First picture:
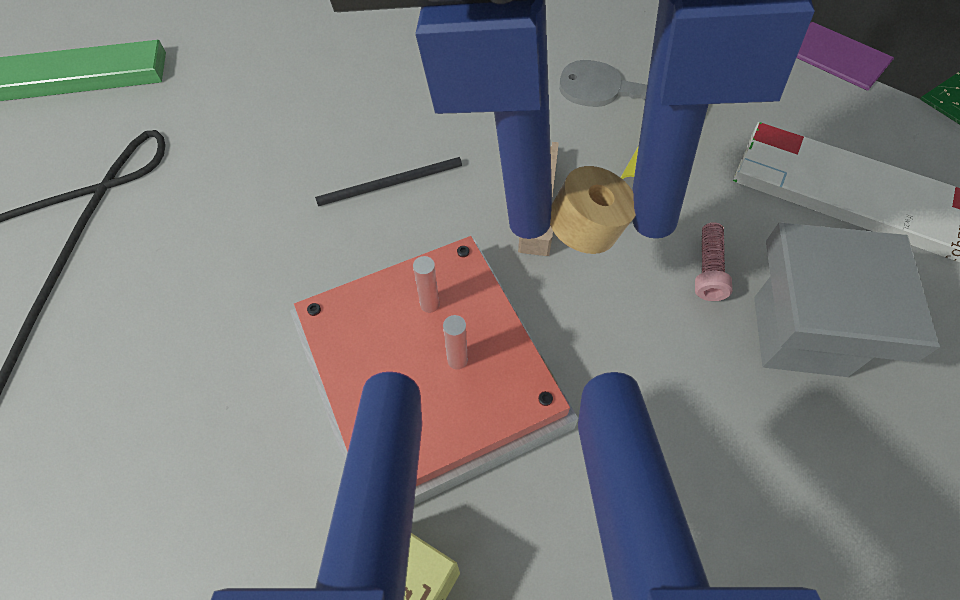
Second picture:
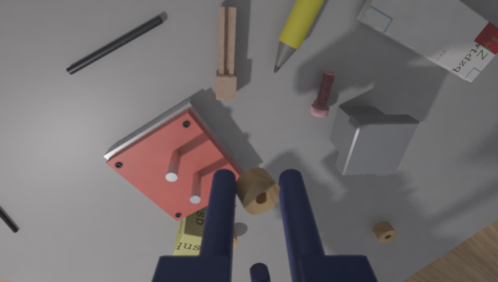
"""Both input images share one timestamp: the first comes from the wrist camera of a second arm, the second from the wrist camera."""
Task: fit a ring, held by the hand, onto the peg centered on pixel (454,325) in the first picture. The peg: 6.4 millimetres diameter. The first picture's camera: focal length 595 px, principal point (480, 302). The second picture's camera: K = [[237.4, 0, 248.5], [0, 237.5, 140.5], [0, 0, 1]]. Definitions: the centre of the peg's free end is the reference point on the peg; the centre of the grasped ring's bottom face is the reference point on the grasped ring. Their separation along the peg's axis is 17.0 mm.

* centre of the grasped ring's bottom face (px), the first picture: (582, 224)
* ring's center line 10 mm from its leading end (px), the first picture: (598, 200)
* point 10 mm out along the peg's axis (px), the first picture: (452, 307)
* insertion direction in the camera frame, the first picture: [0.01, 0.50, 0.86]
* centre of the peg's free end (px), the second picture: (195, 199)
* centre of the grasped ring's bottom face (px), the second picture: (252, 183)
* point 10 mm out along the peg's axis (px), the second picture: (194, 212)
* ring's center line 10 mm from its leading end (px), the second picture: (260, 195)
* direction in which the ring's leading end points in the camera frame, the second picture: [-0.38, -0.45, 0.81]
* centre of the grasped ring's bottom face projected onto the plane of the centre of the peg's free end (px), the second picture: (248, 163)
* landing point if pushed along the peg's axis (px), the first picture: (574, 259)
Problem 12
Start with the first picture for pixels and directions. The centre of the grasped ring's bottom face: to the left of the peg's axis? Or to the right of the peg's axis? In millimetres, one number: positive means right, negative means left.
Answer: 33
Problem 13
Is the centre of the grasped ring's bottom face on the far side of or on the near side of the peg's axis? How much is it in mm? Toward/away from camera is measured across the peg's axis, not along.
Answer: 26 mm to the far side
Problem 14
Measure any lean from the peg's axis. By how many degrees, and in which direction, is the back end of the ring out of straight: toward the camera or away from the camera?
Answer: 3°, away from the camera
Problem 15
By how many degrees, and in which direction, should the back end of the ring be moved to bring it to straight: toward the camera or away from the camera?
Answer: 3°, toward the camera
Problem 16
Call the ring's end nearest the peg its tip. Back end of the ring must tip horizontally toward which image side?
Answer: Left
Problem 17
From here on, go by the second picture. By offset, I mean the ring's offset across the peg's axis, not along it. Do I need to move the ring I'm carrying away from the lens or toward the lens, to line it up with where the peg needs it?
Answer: I need to move it away from the lens.
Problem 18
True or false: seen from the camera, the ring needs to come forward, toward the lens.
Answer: False
